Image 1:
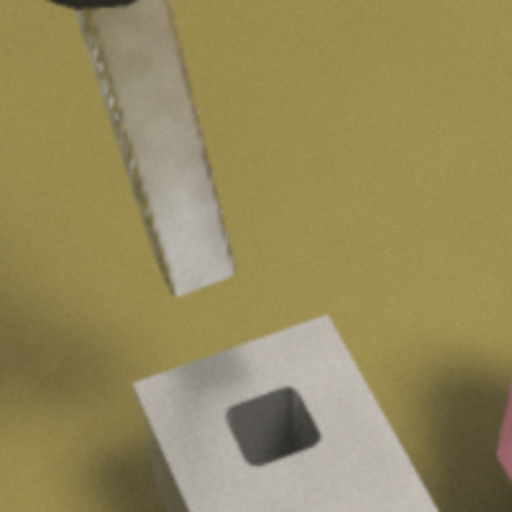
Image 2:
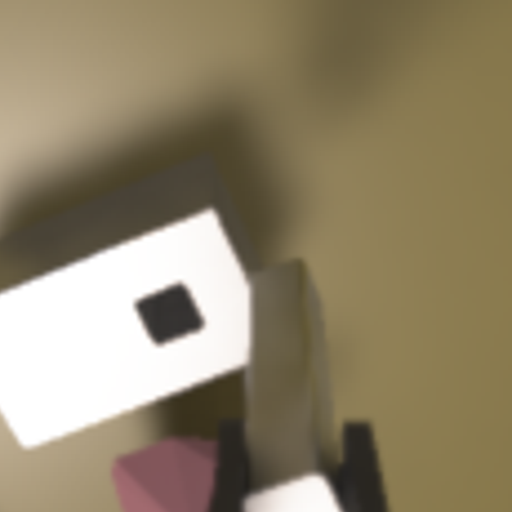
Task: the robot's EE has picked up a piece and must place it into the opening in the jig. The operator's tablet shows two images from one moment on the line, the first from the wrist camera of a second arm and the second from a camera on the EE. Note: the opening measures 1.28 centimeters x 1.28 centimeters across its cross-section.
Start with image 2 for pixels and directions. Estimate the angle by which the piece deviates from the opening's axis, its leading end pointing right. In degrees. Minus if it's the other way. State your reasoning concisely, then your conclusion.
Leading end at (286, 290)
50 mm back along its center line: (291, 418)
If it were straight, that would be at (311, 436)
The difference has a component of 19.0 px left
At about 6.53 px/mm, that's 19.0 / 6.53 = 2.9 mm
Its back end leans asin(2.9 / 50) = 3° that way, so its leading end points right
Answer: 3
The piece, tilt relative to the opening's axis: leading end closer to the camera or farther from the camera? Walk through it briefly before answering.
If it were straight, the piece would be seen about 27° from end-on
It's seen about 23° from end-on
Its back end leans 27 - 23 = 4° closer to the camera, so its leading end points farther from the camera
Answer: farther
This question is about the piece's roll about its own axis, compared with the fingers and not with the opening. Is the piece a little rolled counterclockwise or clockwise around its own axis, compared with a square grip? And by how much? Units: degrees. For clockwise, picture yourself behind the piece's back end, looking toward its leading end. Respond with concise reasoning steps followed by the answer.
Across its leading end, its midline runs from (258, 300) to (313, 280)
Square in the fingers, that would run from (256, 290) to (315, 291)
So it's rolled about 22° counterclockwise
Answer: counterclockwise, 22°
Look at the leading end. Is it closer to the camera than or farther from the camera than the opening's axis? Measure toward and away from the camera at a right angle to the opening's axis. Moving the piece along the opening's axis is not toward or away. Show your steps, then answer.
Image 2: leading end at (286, 290), opening at (169, 314)
Image 1: leading end at (194, 260), opening at (272, 426)
Let g be the gap along the axis, d the offset away from image 2's camera, and s the offset to the right in image 2
s ≈ 23.4 mm
In image 2 it looks -5.1 mm out along the axis: 0.47 g + 0.88 d - 0.09 s = -5.1
In image 1 it looks 27.6 mm out along the axis: 0.58 g - 0.04 d + 0.81 s = 27.6
Solving: g = 14.2 mm, d = -11.0 mm
Answer: closer
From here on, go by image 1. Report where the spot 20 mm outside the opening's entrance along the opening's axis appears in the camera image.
(264, 347)
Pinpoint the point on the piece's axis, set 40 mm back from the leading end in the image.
(141, 74)
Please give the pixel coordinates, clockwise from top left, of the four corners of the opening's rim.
(220, 409), (294, 383), (325, 442), (249, 470)
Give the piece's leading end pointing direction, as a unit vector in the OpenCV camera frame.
[0.09, 0.49, 0.87]
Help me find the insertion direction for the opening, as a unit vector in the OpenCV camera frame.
[0.03, 0.54, 0.84]
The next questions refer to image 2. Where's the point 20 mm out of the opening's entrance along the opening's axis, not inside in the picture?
(167, 363)
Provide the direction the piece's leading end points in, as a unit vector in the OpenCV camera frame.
[-0.03, -0.28, 0.96]
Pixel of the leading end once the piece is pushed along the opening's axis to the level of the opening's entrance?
(280, 259)
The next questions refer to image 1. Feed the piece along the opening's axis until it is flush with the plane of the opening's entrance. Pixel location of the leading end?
(203, 316)
